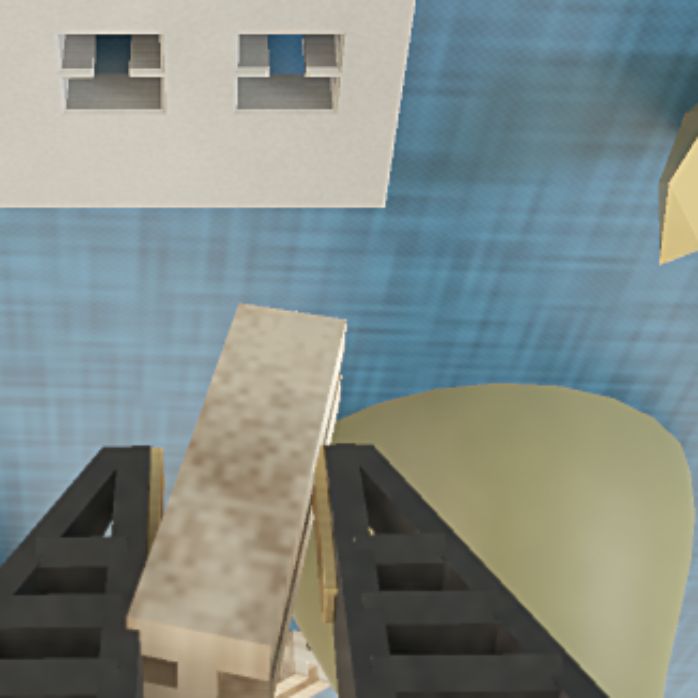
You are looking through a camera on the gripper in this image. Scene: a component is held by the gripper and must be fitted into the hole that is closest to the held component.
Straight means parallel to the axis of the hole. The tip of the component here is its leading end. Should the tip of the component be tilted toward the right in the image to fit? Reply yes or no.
no
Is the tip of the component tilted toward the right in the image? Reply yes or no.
yes
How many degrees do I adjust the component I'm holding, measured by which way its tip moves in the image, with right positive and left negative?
-12°
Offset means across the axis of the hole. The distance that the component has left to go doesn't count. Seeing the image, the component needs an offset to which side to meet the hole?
The right
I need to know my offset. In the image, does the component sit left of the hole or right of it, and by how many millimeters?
Left of it, 1.9 mm
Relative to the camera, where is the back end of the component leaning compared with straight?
Toward the camera
